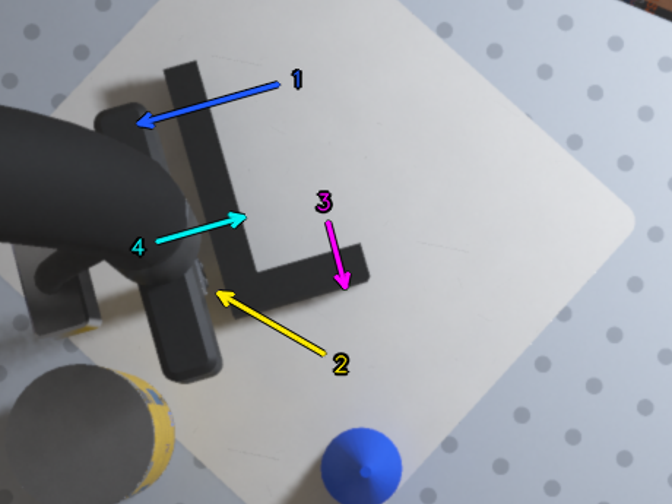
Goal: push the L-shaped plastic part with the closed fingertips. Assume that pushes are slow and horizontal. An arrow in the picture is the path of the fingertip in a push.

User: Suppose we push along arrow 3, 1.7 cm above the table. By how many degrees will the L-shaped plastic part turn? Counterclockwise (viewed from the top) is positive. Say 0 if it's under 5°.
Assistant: -13
